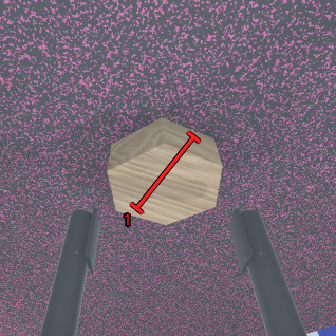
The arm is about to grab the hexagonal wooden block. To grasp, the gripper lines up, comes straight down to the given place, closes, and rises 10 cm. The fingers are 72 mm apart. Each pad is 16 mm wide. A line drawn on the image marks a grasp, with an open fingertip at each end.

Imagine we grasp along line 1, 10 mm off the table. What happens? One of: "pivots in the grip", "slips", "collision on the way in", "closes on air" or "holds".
holds
